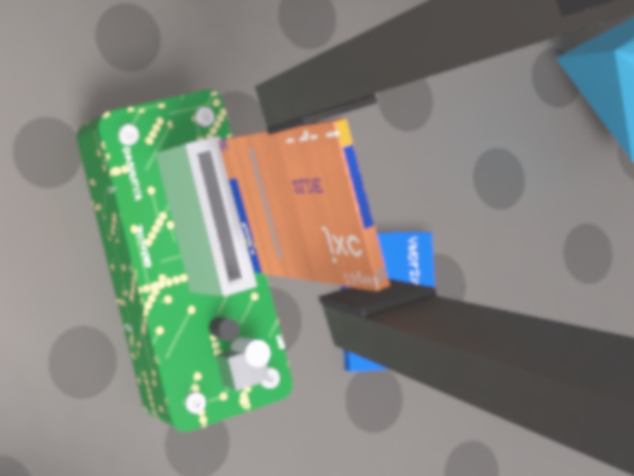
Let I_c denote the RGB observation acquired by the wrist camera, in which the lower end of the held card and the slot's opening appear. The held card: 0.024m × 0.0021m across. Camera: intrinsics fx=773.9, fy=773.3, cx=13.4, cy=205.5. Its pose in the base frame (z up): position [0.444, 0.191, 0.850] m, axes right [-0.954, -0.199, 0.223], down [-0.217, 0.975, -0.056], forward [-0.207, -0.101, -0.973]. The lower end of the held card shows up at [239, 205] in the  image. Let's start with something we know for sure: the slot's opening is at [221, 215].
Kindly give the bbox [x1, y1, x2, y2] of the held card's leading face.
[216, 137, 262, 272]
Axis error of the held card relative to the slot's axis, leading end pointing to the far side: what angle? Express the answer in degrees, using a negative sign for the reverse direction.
-0.5
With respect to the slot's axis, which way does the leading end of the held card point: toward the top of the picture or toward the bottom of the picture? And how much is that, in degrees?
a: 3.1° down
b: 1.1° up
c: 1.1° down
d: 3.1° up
d
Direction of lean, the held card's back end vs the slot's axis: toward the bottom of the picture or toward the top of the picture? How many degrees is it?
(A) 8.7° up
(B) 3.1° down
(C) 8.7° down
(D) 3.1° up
B
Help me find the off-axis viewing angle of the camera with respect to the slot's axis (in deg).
28.0
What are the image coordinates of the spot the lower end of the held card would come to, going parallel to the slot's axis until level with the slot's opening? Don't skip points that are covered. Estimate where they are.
[217, 207]
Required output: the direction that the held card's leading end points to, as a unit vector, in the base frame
[0.02, -0.05, -1.00]
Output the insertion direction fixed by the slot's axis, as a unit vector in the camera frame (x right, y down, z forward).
[-0.22, 0.06, 0.97]
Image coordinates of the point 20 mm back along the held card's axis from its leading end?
[309, 204]
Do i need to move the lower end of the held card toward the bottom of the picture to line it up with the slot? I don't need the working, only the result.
Yes
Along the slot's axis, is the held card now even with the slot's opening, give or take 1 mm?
No
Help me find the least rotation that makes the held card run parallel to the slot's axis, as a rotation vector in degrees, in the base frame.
[3, 1, 0]
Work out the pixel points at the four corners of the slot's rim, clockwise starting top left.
[198, 152], [212, 149], [244, 278], [230, 282]
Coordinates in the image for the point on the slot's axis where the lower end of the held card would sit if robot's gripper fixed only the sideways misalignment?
[243, 213]
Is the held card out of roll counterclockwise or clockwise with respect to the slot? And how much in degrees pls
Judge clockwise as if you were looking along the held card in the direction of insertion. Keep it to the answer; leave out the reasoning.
3.1° counterclockwise
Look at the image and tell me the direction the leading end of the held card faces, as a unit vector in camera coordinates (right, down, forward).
[-0.24, 0.00, 0.97]
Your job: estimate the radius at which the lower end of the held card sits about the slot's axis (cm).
0.16
